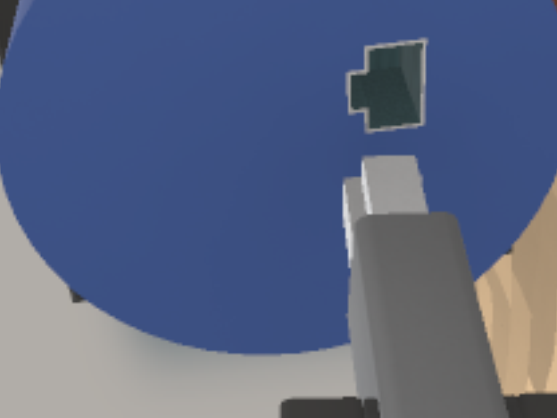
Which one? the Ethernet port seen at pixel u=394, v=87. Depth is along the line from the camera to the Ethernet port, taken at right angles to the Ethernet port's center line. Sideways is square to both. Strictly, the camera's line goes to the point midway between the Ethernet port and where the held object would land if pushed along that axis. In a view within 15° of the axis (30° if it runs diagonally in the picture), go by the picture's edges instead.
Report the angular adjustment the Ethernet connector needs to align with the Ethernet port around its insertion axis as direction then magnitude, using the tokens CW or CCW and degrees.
CCW 4
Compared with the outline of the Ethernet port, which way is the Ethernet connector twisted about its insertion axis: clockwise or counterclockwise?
It's twisted clockwise.
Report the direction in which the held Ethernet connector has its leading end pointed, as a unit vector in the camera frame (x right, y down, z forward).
[0.01, -0.71, 0.70]
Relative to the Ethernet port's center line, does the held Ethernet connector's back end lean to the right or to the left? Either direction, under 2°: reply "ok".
left
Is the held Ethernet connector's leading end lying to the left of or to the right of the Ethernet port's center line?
left
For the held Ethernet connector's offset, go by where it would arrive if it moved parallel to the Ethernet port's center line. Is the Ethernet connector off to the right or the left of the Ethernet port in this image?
The left
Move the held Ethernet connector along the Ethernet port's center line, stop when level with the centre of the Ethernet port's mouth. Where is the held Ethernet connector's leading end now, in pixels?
(375, 156)
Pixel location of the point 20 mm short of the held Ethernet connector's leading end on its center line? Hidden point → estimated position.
(404, 298)
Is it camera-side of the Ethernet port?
No.
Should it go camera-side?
Yes.
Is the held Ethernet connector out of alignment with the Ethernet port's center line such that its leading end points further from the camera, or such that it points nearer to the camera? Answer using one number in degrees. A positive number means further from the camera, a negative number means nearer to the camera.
-1
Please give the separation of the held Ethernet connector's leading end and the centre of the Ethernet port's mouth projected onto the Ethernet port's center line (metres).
0.008
